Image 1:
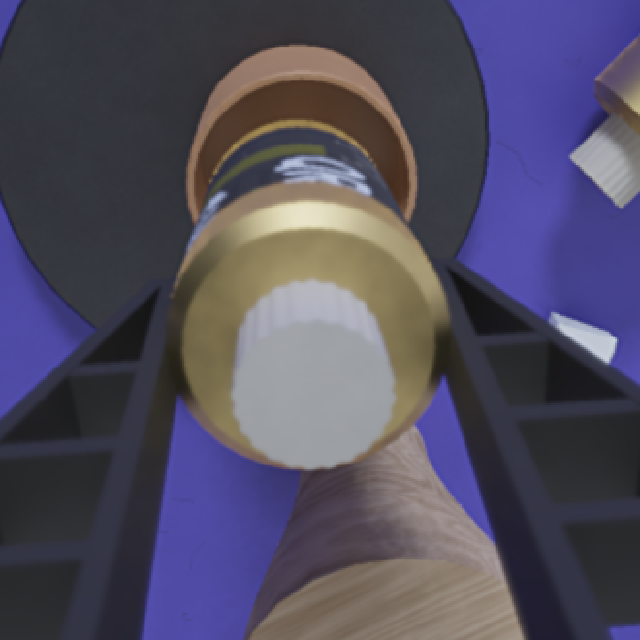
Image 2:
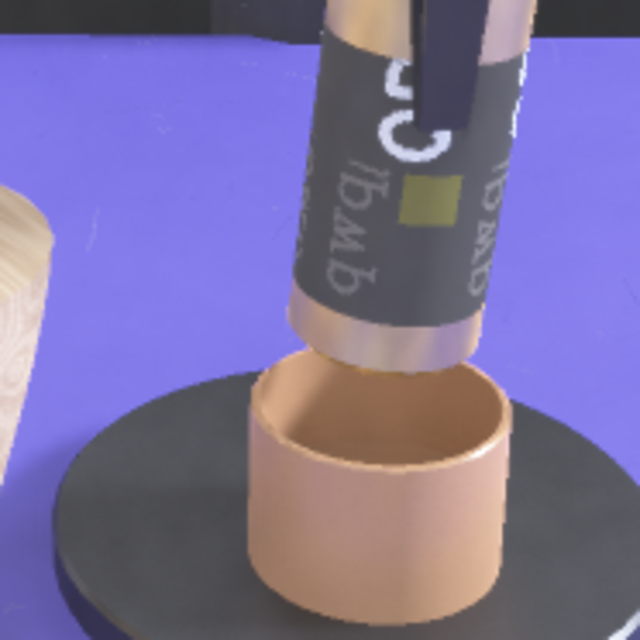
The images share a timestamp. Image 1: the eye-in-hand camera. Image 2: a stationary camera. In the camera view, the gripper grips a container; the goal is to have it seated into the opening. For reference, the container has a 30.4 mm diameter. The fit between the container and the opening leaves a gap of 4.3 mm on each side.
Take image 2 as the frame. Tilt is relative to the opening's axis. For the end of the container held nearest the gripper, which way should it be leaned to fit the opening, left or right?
left
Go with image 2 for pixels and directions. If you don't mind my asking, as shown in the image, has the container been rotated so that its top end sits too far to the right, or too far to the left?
Its top end sits 5° too far to the right.
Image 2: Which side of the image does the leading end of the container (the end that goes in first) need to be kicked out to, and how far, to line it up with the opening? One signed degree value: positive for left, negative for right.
-5°
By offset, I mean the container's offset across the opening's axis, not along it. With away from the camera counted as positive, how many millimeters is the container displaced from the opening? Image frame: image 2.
1.2 mm
